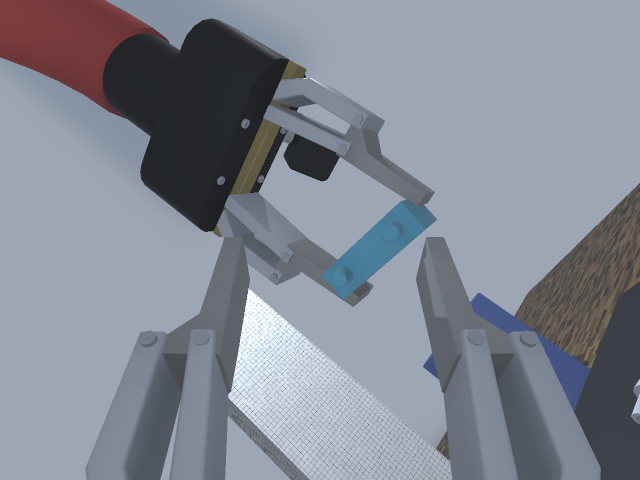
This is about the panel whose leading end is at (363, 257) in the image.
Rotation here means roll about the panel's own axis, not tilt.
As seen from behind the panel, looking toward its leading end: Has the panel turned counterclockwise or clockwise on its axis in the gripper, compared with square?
counterclockwise
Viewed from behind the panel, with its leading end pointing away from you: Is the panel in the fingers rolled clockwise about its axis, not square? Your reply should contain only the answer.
no
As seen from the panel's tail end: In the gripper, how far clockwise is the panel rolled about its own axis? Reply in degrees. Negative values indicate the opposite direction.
-15
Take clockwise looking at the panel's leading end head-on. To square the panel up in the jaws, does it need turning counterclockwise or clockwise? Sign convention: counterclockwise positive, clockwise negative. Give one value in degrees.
15
